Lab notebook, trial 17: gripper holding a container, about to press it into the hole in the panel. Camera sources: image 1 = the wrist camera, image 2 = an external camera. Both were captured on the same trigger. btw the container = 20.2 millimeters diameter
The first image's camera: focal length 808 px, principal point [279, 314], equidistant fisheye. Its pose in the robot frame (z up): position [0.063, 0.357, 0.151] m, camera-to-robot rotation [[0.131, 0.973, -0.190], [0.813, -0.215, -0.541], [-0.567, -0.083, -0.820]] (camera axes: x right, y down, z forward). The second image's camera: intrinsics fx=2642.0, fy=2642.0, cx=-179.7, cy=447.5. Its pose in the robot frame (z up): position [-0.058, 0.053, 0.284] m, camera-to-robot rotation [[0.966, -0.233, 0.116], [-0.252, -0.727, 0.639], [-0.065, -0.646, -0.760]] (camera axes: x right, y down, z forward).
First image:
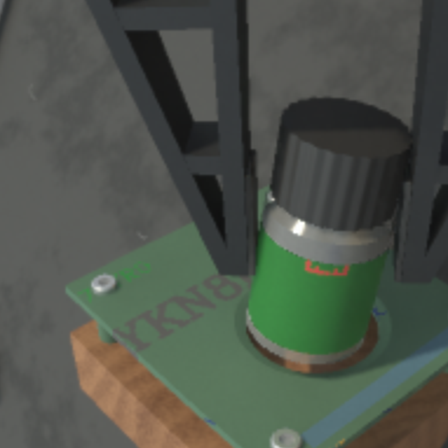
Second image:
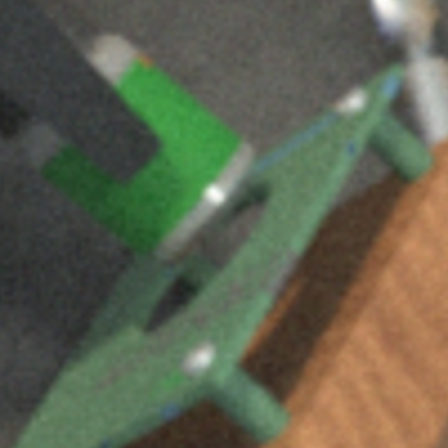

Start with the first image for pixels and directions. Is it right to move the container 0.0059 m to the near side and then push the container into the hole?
No. That move goes the wrong way. Swing the container's tail end 6 deg left and 3 deg to the near side, pivoting on its leading end. Shift the container 0.0059 m to the far side. Then guide it straight in.
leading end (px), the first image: [304, 331]
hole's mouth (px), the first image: [313, 320]
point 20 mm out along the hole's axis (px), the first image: [321, 230]
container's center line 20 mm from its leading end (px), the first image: [324, 235]
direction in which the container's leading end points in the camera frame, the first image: [-0.14, 0.76, 0.63]
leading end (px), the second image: [214, 218]
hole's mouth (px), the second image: [196, 262]
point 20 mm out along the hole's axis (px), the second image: [87, 162]
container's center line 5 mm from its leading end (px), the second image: [185, 194]
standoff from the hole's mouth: 0.0027 m
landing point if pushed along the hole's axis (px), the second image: [229, 232]
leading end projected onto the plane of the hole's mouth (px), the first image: [303, 343]

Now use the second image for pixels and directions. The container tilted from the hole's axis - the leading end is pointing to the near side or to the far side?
near side

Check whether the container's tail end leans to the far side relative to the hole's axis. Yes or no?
yes
